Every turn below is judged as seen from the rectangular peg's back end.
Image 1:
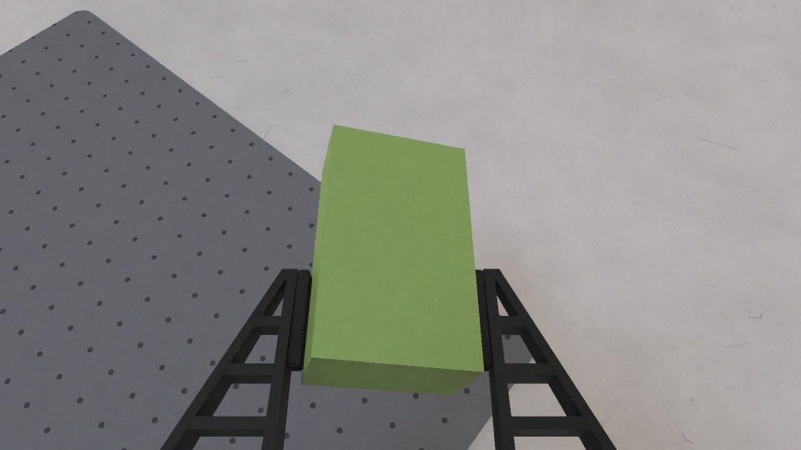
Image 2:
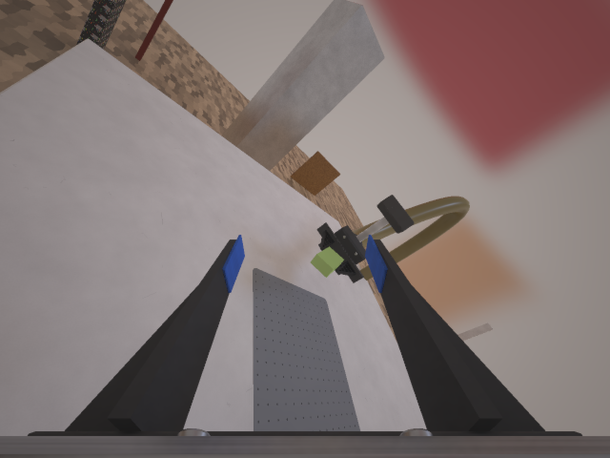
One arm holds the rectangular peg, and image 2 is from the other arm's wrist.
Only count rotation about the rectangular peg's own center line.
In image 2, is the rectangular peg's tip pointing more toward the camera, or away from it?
Toward
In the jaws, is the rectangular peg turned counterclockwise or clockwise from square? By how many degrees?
15° clockwise
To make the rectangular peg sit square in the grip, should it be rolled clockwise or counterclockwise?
Counterclockwise
